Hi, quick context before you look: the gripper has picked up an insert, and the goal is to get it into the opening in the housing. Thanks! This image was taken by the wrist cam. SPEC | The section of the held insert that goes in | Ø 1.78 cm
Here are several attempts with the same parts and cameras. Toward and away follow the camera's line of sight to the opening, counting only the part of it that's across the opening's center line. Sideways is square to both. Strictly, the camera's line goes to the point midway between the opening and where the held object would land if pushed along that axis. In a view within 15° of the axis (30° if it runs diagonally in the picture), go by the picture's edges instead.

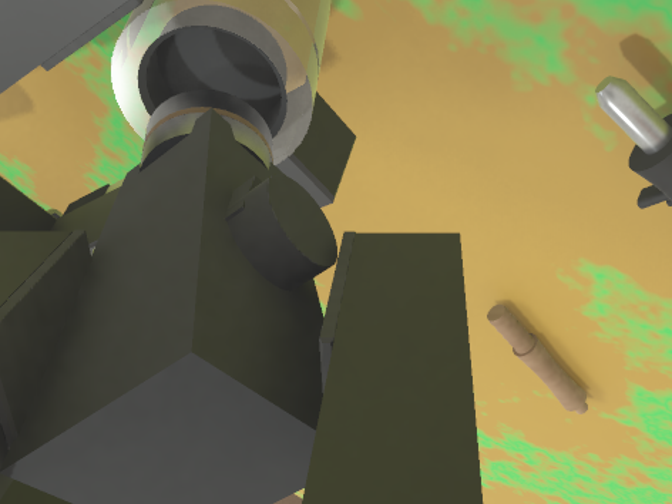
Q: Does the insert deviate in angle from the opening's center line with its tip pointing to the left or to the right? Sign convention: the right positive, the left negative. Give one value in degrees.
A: -7

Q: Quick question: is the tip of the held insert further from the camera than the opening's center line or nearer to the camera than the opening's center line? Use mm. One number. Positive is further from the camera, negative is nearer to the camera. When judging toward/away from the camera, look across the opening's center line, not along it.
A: 3.2
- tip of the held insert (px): (210, 141)

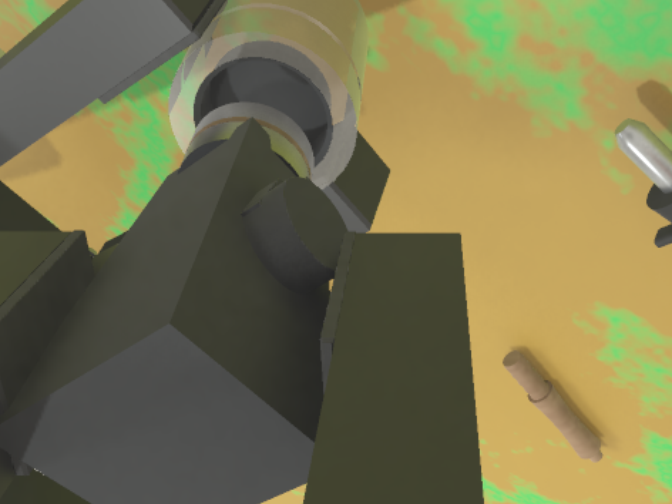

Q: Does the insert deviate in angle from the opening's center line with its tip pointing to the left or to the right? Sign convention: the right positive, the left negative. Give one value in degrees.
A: 0

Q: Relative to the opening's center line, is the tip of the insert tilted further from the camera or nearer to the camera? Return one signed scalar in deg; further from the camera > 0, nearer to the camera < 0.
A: 0

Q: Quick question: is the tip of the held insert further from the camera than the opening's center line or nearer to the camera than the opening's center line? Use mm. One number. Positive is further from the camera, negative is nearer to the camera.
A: 0.0
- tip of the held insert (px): (254, 154)

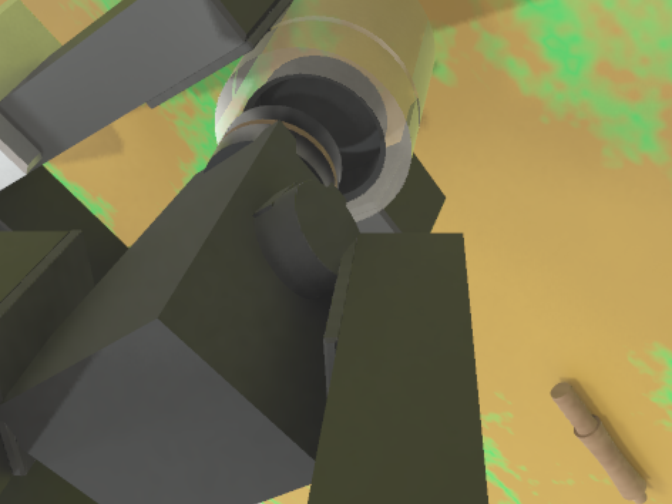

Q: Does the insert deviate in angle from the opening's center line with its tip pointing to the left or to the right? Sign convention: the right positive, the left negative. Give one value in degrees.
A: 0

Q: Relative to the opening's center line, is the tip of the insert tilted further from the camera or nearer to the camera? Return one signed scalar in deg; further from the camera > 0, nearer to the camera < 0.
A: 1

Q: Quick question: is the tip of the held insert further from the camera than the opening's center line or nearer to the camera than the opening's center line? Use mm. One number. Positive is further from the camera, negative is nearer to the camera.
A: 3.9
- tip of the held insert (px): (283, 158)
